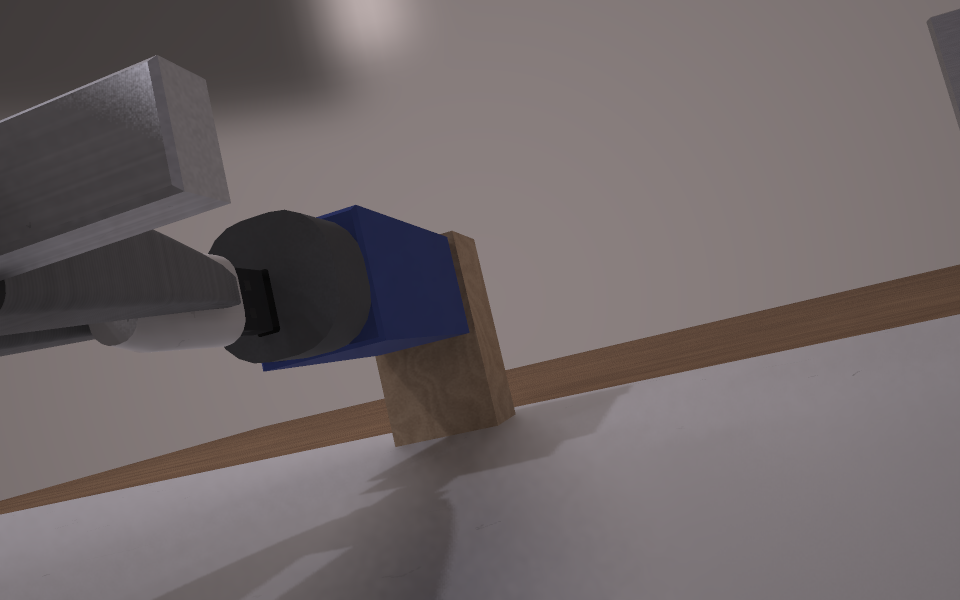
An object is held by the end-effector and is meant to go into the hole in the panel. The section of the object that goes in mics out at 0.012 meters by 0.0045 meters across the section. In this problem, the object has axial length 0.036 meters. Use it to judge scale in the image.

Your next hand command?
It's lined up and straight, so push it straight in.
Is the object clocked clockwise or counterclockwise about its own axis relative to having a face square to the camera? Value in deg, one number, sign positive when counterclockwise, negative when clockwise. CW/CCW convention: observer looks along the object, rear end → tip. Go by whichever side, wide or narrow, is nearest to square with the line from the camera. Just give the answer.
16
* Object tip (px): [258, 302]
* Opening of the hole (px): [262, 302]
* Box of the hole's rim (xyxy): [244, 268, 280, 337]
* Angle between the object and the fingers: 0°
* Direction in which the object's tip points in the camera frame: [0.27, 0.02, 0.96]
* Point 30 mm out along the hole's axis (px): [148, 299]
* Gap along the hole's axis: 1 mm
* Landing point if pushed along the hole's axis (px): [262, 302]
